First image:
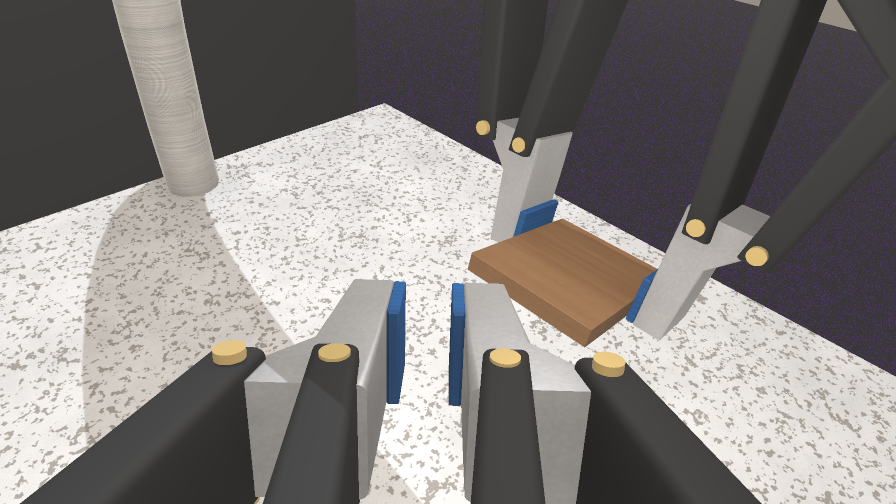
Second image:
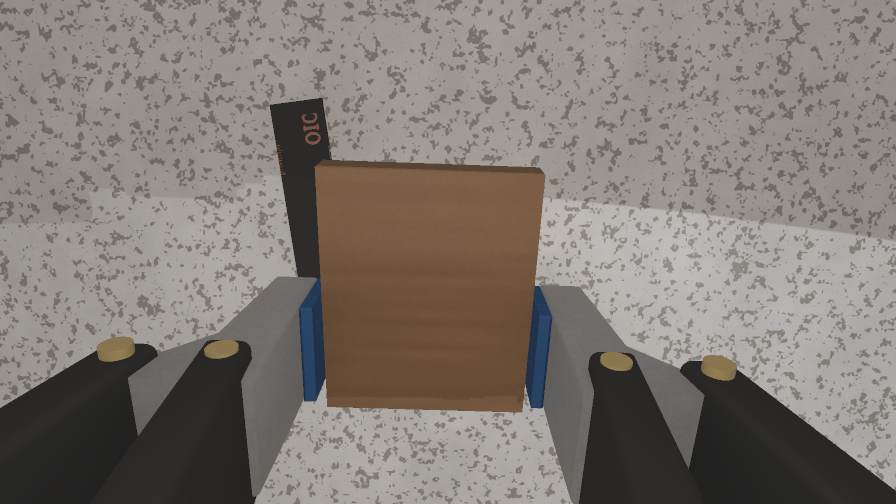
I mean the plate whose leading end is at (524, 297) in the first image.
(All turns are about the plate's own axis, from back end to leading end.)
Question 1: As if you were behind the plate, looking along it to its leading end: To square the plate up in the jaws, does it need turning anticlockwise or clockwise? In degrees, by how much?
0.0 deg

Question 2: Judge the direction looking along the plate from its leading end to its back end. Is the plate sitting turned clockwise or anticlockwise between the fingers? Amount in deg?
0.0 deg

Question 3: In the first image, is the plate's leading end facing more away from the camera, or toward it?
Toward

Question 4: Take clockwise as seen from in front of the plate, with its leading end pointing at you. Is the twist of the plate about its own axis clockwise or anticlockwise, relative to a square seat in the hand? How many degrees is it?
0.0 deg

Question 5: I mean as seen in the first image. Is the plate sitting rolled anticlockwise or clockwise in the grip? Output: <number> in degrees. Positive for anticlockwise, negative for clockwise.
0.0
